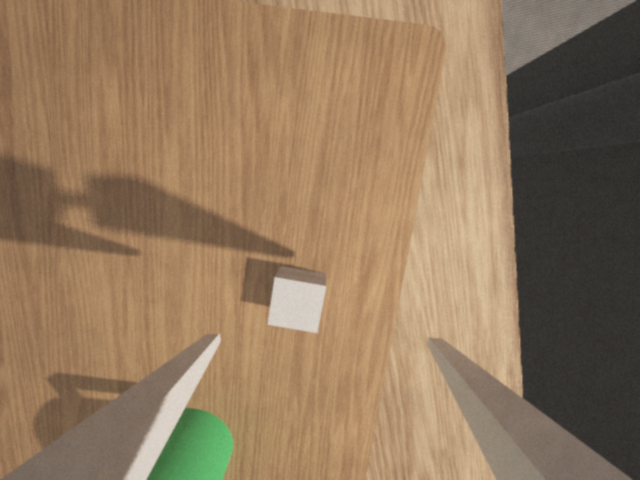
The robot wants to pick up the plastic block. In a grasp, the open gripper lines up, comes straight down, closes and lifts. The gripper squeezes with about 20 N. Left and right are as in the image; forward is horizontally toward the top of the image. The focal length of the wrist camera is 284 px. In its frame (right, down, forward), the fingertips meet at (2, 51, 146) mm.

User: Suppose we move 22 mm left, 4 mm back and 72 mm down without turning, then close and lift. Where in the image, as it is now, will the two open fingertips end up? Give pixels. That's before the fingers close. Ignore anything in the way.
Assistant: (226, 290) and (365, 292)

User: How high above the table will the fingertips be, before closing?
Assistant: 13 mm

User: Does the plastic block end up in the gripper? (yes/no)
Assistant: yes

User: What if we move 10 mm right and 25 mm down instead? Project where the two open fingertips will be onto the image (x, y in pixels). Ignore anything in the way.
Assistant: (251, 315) and (430, 318)

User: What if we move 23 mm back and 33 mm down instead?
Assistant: (241, 341) and (406, 344)

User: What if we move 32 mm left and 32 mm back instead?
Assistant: (166, 389) and (363, 393)

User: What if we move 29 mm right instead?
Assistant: (275, 338) and (484, 341)

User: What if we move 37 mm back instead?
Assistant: (225, 399) and (422, 403)

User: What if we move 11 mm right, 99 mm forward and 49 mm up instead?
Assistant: (169, 108) and (563, 110)

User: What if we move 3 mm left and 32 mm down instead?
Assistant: (234, 309) and (405, 312)

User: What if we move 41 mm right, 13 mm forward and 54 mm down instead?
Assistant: (306, 278) and (462, 280)
